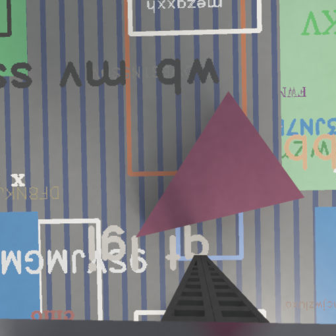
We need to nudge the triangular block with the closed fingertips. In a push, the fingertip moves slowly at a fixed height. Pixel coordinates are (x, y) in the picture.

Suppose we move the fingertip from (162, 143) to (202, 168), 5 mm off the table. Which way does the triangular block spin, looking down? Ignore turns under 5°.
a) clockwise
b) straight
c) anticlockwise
b
